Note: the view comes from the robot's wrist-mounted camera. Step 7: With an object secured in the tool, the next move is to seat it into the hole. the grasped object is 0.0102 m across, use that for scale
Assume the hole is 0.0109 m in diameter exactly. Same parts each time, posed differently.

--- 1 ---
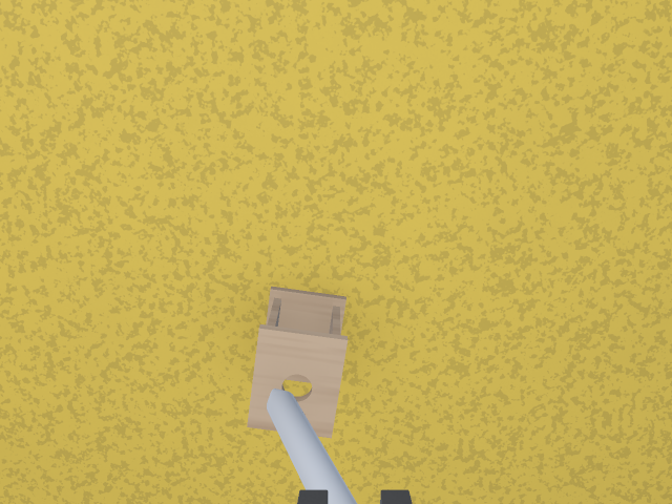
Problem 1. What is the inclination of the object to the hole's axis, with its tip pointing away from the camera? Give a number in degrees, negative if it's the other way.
4
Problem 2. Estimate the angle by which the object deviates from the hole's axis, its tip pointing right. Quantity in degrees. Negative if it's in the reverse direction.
-19

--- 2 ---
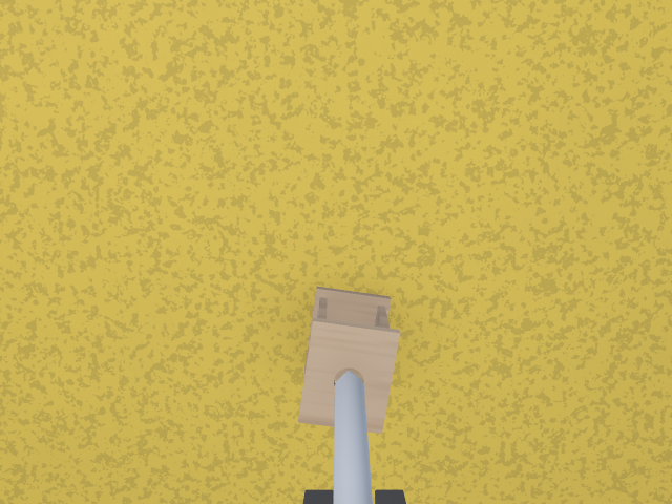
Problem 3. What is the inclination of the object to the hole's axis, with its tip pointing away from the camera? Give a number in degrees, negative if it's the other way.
-6
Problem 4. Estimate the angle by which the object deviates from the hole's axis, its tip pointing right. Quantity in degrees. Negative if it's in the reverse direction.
0

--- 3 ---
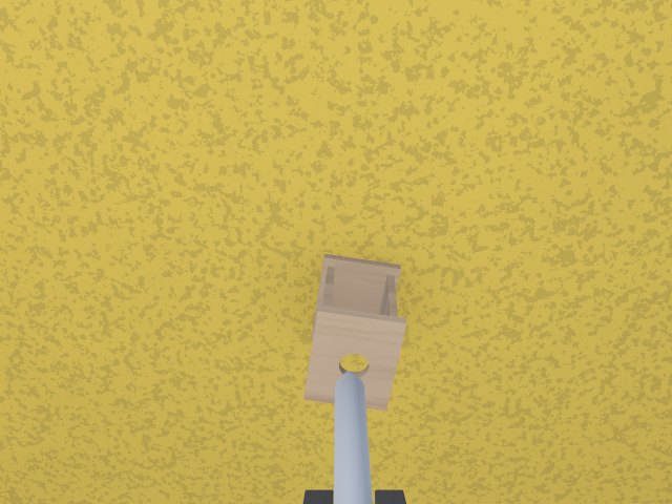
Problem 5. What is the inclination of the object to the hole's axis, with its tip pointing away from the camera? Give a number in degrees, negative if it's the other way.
8
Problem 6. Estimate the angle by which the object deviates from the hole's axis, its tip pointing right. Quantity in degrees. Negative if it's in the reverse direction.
-2

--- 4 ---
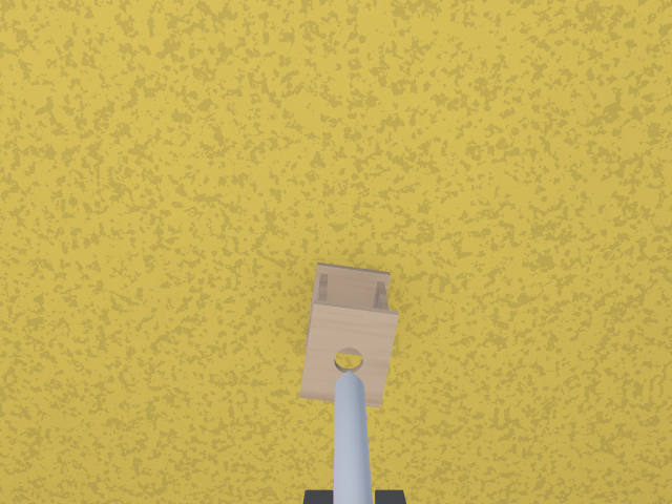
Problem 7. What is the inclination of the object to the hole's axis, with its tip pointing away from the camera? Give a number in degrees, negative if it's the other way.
0
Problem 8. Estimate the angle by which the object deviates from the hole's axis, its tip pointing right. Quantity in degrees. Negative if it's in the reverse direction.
0

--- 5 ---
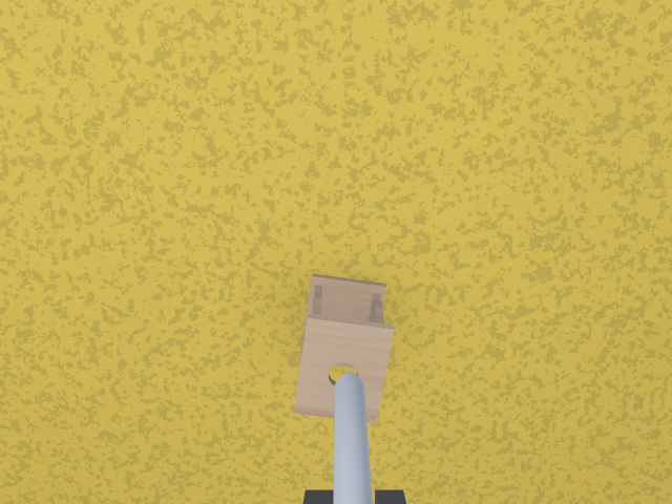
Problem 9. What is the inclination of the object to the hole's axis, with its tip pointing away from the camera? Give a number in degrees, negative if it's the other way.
0
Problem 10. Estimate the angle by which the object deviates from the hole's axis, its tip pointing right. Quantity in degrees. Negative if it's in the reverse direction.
0

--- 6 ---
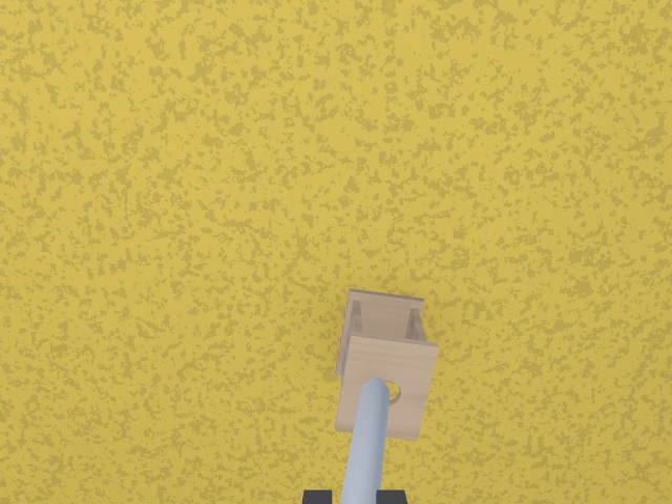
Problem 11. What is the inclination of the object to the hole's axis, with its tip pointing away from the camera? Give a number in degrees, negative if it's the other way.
3
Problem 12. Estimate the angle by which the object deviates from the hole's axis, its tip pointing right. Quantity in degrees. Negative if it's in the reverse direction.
7

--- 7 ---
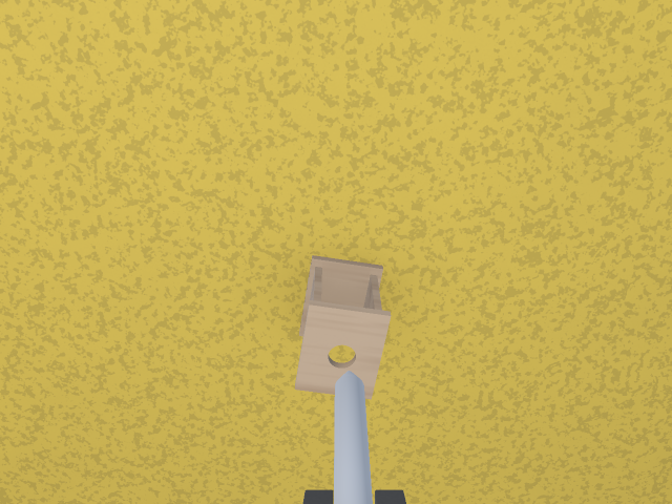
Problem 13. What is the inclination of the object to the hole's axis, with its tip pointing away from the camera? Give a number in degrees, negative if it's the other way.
6
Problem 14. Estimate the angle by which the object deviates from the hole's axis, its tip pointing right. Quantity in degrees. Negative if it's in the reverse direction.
0

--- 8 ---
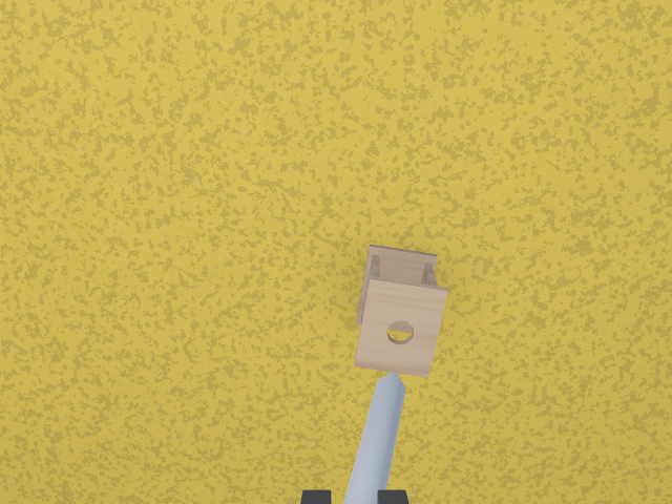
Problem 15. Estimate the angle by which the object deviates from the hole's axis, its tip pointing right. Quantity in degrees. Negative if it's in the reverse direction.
9
